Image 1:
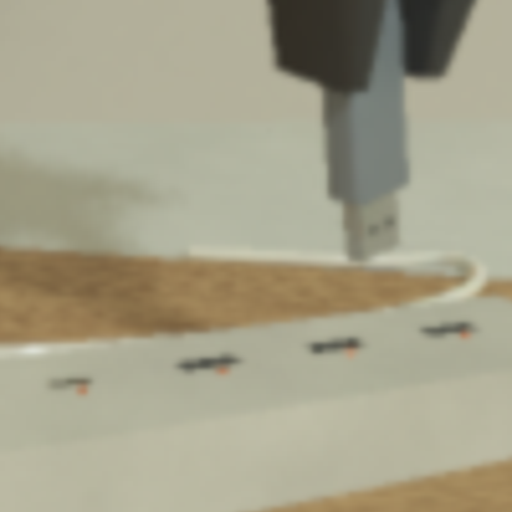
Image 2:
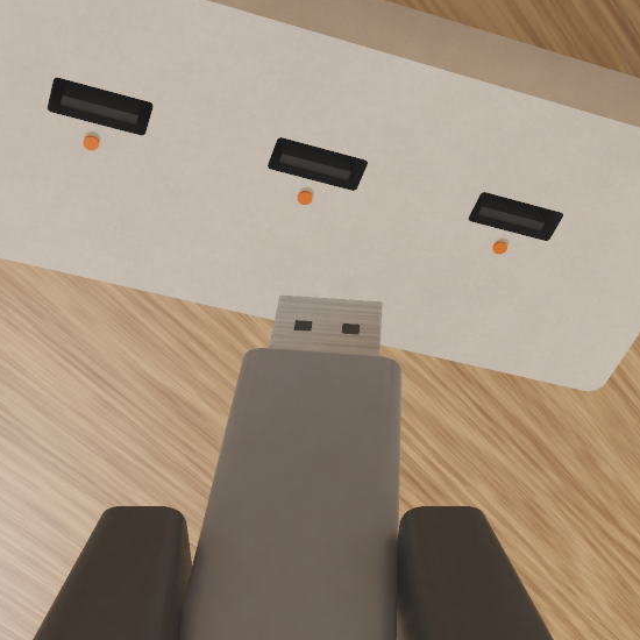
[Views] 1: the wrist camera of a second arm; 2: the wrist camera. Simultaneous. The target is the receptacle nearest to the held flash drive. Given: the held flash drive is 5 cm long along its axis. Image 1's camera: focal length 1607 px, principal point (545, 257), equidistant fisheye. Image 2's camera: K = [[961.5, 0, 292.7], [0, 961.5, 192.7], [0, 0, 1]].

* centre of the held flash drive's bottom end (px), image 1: (374, 252)
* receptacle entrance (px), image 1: (334, 345)
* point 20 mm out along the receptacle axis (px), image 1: (340, 247)
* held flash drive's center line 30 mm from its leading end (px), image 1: (364, 100)
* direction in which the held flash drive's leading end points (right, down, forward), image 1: [0.03, 0.94, 0.34]
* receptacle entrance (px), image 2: (317, 164)
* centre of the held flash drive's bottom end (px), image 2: (330, 312)
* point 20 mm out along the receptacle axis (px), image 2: (328, 256)
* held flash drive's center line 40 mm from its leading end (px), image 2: (292, 609)
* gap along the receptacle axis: 20.6 mm
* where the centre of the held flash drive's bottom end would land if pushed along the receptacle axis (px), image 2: (319, 213)
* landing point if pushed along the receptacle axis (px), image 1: (366, 354)
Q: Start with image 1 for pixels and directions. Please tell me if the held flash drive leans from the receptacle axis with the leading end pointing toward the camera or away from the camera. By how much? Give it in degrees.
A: away, 5 degrees
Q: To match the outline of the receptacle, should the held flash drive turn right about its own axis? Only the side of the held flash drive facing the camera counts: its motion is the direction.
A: no
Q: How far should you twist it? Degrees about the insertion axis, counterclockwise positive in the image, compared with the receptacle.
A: -19
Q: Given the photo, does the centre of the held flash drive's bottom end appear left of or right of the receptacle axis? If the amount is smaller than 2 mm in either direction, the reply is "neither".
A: right
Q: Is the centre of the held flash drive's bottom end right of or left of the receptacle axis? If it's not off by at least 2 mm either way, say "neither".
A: right
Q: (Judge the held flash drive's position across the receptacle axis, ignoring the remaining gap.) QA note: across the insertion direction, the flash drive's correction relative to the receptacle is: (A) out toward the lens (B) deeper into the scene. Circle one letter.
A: B
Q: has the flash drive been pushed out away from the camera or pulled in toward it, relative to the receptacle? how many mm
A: pulled in toward the camera, 4.3 mm
